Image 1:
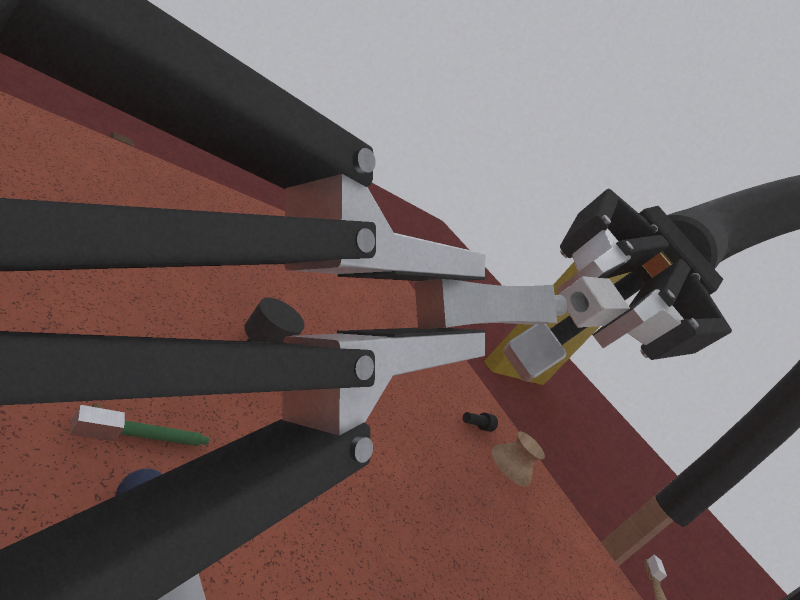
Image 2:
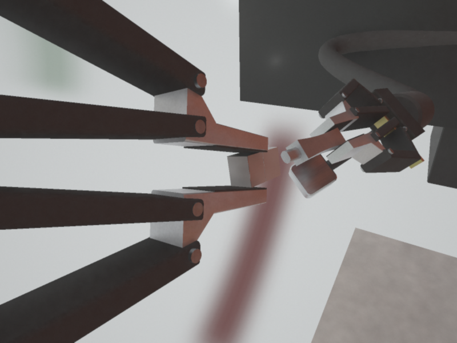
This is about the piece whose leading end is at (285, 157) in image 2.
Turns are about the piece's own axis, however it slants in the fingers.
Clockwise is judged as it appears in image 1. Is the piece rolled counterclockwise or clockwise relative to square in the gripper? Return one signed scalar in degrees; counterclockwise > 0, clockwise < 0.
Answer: 6.1
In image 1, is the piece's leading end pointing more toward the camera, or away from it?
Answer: away
